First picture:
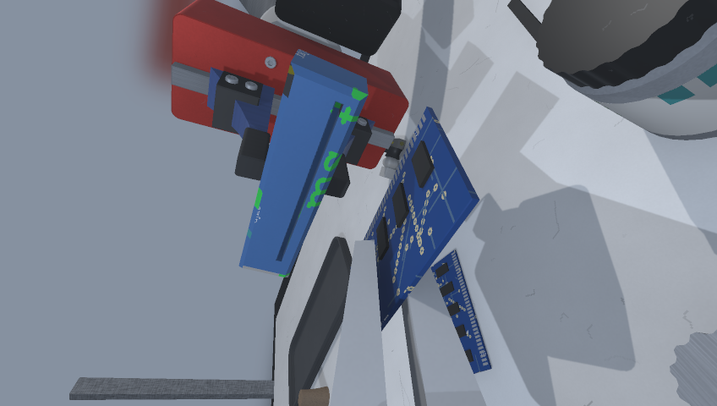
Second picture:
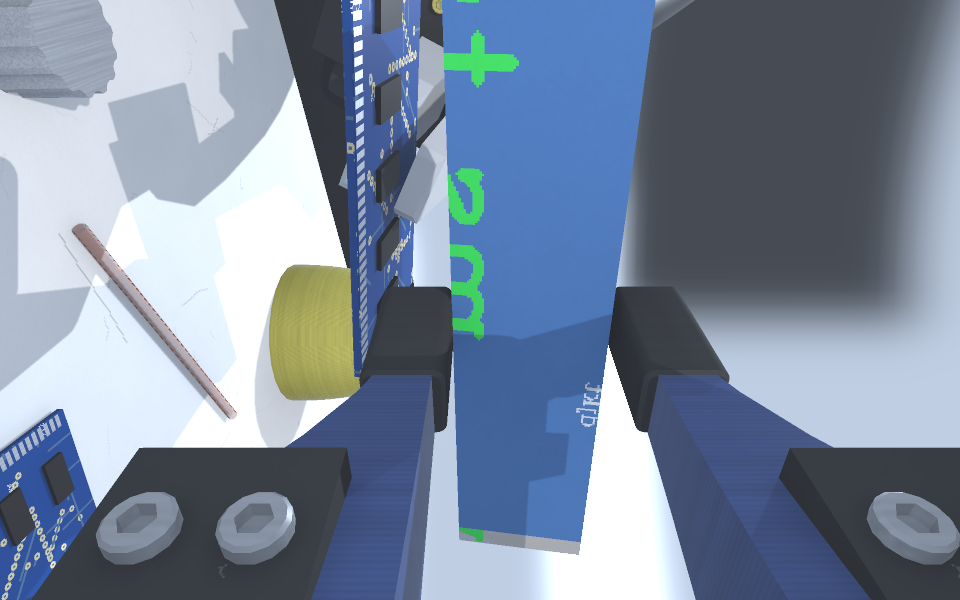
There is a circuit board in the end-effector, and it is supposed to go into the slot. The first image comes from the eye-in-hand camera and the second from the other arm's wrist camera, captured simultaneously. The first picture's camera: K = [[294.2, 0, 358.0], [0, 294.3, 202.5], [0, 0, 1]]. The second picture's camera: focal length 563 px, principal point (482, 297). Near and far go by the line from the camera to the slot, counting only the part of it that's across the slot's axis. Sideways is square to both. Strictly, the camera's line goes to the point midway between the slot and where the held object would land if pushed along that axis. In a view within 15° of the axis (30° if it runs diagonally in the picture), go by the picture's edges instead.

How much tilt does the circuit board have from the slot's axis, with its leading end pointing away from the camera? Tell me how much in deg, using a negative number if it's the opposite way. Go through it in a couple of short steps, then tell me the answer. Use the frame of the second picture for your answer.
Leading end at (352, 204)
30 mm back along its center line: (401, 152)
If it were straight, that would be at (401, 152)
The difference has a component of 0.0 px towards the camera
At about 4.52 px/mm, that's 0.0 / 4.52 = 0.0 mm
Its back end leans asin(0.0 / 30) = 0° that way
So: 0

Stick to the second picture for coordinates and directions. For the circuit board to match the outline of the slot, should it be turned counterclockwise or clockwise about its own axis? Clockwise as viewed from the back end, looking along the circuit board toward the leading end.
clockwise

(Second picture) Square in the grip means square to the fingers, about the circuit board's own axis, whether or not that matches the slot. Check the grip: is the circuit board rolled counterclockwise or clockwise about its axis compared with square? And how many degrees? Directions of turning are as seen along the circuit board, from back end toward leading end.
clockwise, 21°
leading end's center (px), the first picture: (382, 203)
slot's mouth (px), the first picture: (302, 199)
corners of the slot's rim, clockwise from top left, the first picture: (334, 105), (342, 108), (281, 260), (276, 259)
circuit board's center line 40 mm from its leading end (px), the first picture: (395, 308)
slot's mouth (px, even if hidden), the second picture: (510, 269)
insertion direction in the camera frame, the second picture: [-0.14, 0.50, -0.85]
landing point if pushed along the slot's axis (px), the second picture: (349, 206)
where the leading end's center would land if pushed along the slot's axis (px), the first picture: (382, 201)

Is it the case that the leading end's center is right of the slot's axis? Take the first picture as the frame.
yes
